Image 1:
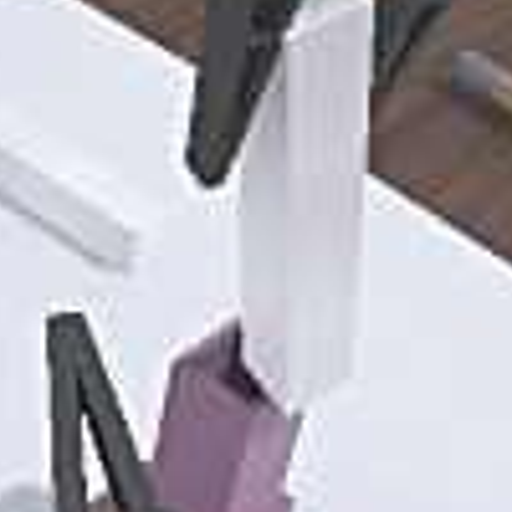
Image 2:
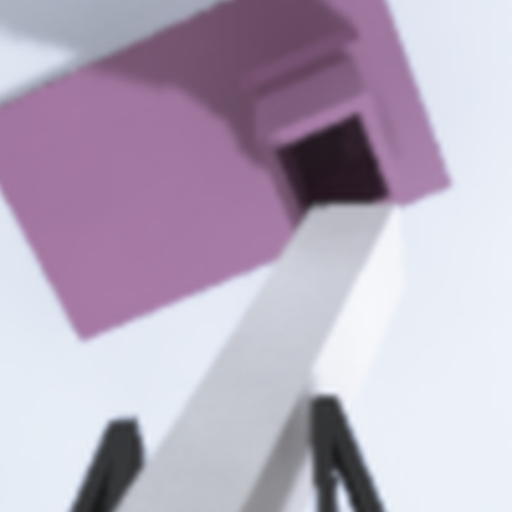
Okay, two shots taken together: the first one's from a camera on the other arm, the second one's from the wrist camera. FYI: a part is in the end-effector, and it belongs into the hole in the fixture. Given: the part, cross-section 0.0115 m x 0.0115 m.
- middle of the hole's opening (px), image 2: x=333, y=172
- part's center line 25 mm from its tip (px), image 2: x=313, y=330

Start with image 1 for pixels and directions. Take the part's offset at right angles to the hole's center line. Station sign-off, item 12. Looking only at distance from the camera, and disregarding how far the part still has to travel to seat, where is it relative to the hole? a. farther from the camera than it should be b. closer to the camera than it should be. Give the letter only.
b
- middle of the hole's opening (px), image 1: x=244, y=365
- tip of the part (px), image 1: x=297, y=370

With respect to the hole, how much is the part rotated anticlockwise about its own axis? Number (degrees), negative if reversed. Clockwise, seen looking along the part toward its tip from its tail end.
-16
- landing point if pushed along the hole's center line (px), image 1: x=289, y=397

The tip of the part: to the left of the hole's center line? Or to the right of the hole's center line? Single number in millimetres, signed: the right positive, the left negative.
+7.8
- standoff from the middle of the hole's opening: 5.6 mm
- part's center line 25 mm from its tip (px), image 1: x=299, y=268
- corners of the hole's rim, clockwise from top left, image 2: x=274, y=149, x=359, y=111, x=391, y=196, x=309, y=231

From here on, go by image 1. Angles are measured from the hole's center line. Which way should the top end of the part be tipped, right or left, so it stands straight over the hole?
It should be tipped right.

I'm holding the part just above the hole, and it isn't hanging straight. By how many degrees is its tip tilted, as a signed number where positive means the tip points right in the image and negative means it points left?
8°
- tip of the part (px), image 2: x=359, y=245
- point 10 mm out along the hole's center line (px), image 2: x=337, y=191
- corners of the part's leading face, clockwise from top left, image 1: x=243, y=362, x=306, y=326, x=351, y=379, x=287, y=416

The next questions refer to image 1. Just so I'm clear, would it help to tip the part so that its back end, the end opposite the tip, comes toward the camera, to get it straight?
No

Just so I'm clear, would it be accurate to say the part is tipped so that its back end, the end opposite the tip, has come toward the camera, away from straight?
Yes
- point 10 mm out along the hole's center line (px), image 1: x=256, y=315
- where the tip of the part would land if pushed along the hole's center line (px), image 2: x=356, y=234
